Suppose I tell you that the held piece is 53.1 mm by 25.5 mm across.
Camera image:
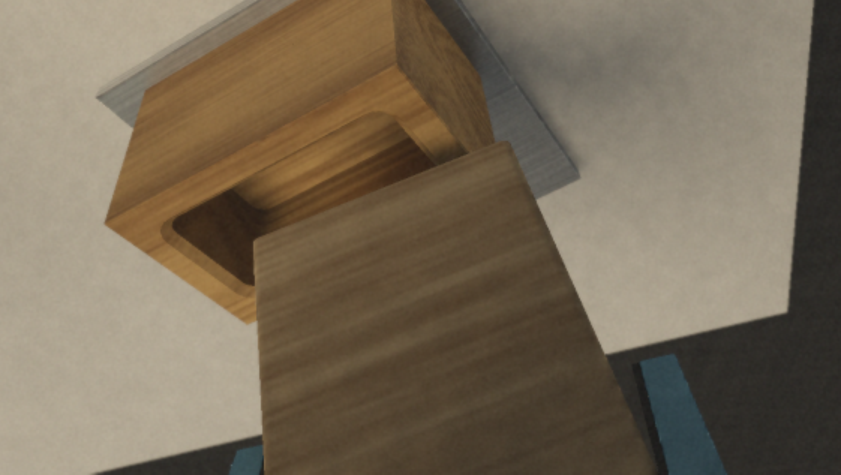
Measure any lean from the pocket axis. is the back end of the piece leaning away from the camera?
no
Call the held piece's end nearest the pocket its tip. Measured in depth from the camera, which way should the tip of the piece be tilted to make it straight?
Toward the camera
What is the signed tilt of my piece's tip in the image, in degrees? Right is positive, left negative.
-7.0°
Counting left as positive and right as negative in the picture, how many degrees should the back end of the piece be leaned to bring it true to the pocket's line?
7.0°
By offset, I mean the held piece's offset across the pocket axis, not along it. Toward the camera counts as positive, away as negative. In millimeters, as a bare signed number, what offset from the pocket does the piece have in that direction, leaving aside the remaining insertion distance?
9
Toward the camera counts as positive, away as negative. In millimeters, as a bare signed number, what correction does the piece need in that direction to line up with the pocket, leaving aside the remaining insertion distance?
-9
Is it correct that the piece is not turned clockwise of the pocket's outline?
No
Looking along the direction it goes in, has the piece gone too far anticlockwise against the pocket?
No
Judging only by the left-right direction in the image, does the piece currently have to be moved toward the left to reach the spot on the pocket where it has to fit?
Yes
